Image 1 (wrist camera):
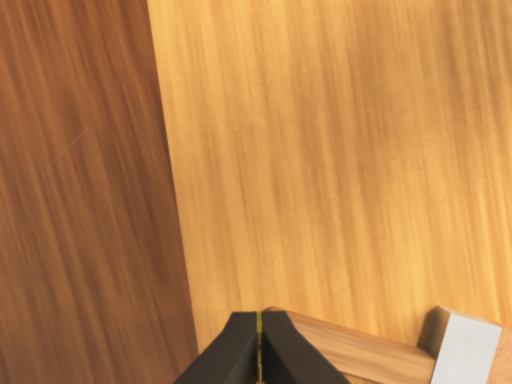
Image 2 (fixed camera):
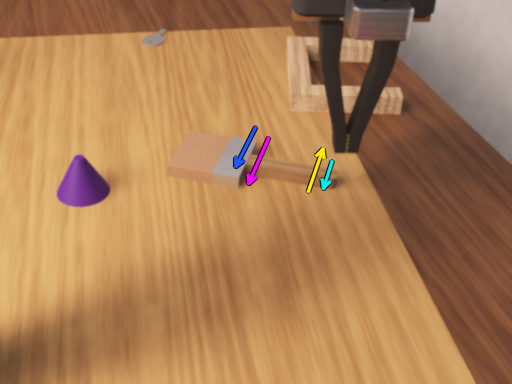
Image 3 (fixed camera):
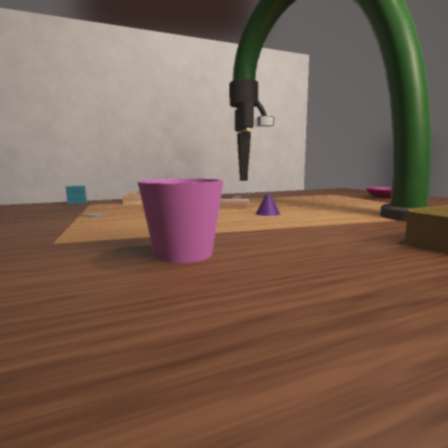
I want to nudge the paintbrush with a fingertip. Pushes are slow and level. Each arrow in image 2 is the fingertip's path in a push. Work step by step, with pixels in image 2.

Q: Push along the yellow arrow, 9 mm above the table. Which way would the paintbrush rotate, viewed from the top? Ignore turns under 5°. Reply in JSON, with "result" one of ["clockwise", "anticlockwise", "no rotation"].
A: Center of mass: (237, 162)
Path: (308, 191) to (322, 149)
Looking along the push, its line passes 76 mm right of the center of mass.
Pushing on the right turns it counterclockwise.
Answer: {"result": "anticlockwise"}
